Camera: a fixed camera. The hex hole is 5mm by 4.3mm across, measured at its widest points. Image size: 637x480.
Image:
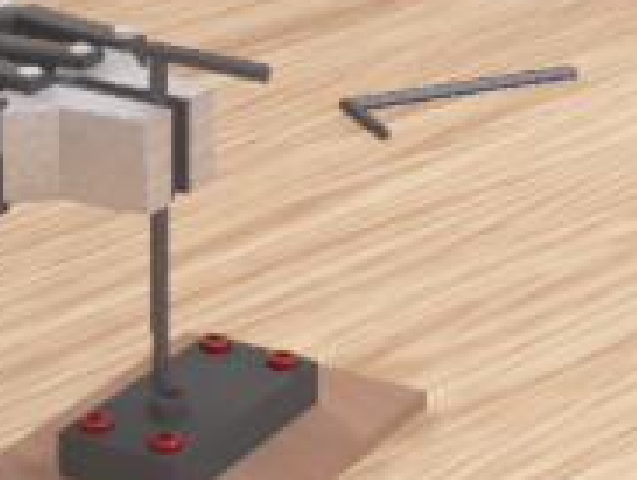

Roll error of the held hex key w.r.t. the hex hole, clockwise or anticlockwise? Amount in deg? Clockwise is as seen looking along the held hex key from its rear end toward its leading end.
Hard to tell from this view: somewhere between 42.0° clockwise and 38.0° anticlockwise. A closer look or another angle would help.

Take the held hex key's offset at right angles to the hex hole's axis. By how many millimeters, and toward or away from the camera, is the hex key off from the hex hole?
3.0 mm away from the camera.

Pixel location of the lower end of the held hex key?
(161, 386)

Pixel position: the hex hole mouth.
(169, 393)

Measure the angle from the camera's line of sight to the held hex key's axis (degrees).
64.9°

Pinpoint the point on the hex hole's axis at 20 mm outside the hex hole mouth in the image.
(167, 302)

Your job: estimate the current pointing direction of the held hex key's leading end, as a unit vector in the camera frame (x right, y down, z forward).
[-0.02, 0.95, 0.31]

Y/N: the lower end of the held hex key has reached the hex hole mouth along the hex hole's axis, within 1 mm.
yes

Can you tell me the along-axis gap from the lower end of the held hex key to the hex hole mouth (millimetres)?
0.2 mm

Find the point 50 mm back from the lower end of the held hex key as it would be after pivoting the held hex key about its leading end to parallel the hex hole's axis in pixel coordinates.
(155, 155)

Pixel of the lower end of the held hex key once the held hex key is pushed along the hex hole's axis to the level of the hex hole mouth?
(161, 387)
